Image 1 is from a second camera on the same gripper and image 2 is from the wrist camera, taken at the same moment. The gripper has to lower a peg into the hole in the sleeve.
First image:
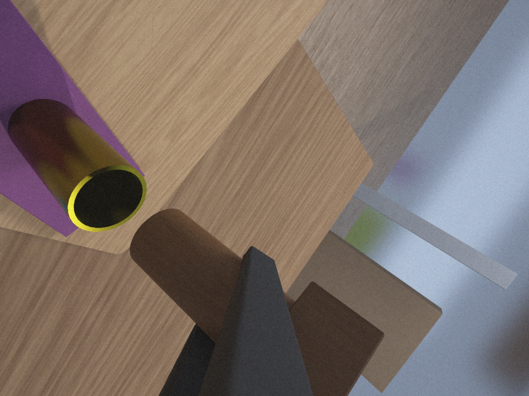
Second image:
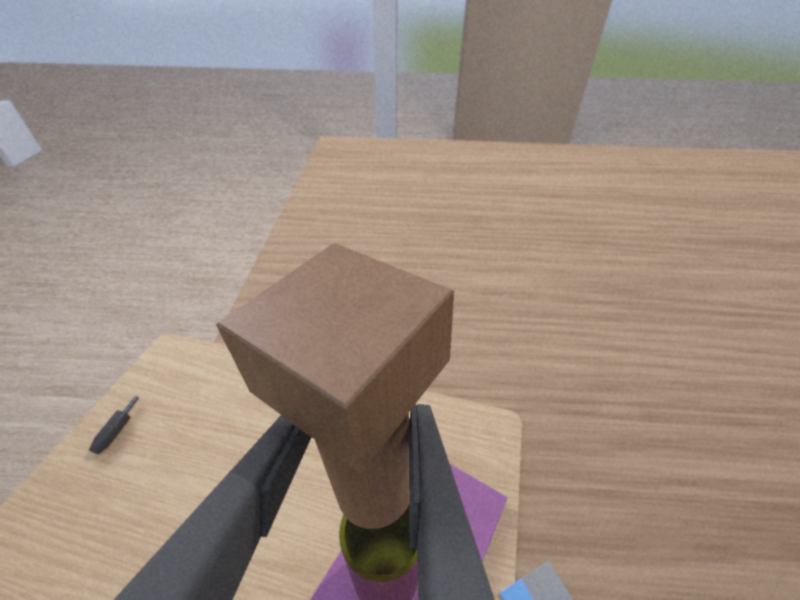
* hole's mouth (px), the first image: (110, 199)
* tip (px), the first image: (160, 236)
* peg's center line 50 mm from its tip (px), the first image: (253, 319)
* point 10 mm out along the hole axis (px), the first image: (122, 212)
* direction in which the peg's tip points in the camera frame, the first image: [-0.75, -0.49, 0.45]
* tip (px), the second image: (374, 486)
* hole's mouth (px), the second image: (382, 529)
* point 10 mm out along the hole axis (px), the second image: (381, 521)
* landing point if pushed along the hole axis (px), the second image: (377, 516)
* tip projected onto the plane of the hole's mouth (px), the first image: (122, 196)
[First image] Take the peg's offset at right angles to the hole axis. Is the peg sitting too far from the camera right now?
Yes
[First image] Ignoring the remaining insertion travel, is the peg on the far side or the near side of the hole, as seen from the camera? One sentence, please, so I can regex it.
It is on the far side.
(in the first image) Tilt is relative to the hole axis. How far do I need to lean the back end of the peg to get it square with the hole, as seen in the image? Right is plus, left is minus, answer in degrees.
-3.7°
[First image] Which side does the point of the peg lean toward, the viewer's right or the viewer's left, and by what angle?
The viewer's left, 3.7°
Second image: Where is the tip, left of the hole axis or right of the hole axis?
left
